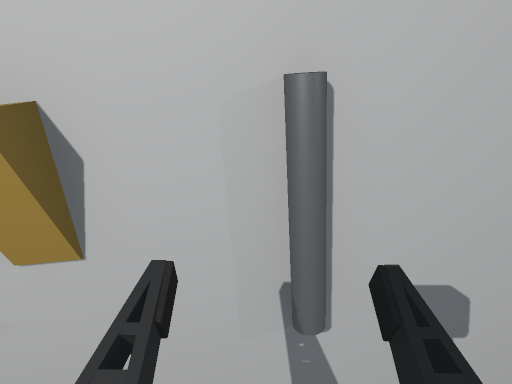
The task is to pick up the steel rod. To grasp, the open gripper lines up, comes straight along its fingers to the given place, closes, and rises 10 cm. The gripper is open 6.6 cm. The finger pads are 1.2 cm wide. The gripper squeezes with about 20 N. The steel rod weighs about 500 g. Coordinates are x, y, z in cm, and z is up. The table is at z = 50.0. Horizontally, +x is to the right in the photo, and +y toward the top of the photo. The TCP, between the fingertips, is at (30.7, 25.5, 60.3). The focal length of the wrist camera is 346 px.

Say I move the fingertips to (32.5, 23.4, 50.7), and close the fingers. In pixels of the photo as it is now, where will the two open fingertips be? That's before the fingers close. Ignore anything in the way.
(239, 213) and (346, 215)

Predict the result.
It's held firmly, and lifts cleanly.
